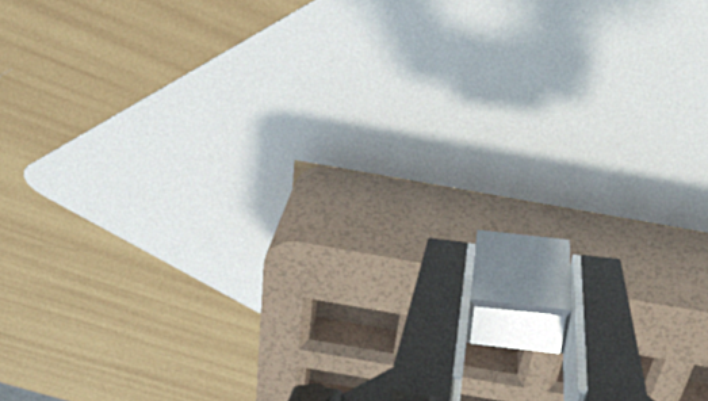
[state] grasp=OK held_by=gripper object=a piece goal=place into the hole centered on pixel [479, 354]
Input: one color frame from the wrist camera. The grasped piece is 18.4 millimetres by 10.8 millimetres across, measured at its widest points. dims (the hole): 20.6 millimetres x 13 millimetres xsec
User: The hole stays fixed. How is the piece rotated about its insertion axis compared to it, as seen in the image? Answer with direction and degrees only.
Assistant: counterclockwise 5 degrees

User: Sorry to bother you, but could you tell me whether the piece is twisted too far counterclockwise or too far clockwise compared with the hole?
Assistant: Counterclockwise

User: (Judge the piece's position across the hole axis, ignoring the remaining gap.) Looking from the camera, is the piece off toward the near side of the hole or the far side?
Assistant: Near side

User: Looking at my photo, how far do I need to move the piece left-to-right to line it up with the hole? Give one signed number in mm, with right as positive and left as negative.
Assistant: -7.5 mm

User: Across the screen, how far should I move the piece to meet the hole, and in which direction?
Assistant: 7.5 mm to the left
